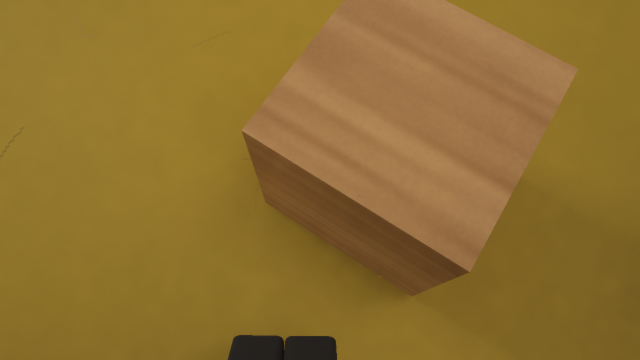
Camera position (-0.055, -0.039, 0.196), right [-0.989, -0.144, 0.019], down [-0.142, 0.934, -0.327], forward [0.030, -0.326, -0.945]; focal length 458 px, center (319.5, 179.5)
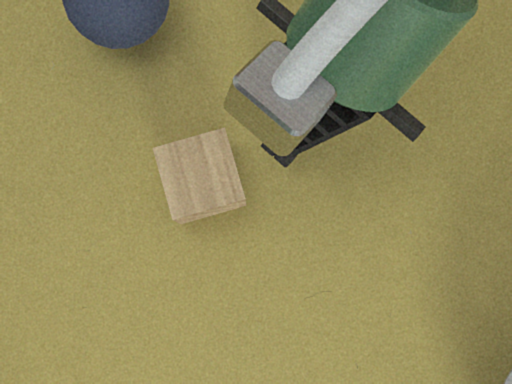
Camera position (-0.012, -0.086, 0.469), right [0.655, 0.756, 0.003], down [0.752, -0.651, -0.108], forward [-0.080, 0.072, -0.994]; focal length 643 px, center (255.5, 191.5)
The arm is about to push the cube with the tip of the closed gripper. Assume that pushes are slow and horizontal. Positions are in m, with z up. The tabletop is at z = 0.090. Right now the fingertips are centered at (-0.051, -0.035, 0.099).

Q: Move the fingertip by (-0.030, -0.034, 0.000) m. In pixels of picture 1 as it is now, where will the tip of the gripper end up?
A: (447, 211)

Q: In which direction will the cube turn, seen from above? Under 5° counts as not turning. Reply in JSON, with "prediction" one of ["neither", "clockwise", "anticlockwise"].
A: {"prediction": "anticlockwise"}
